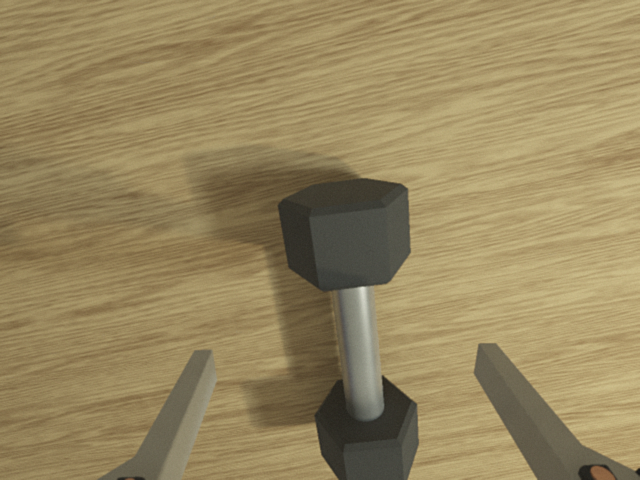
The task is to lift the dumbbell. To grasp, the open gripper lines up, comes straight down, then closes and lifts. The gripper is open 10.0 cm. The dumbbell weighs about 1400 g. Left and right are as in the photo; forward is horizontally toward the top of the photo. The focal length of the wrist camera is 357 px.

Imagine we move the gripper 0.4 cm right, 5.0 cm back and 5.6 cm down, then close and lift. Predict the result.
It slips out of the fingers as they lift.

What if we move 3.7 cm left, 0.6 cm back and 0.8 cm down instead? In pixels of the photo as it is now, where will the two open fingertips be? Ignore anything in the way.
(129, 364) and (374, 359)

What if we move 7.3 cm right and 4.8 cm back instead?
(396, 453) and (627, 447)
